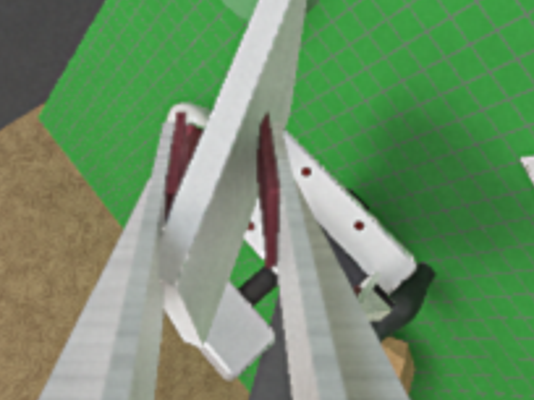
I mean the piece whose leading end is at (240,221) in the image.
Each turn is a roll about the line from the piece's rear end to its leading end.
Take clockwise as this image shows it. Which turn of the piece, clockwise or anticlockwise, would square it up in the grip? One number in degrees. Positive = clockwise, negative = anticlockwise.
-21
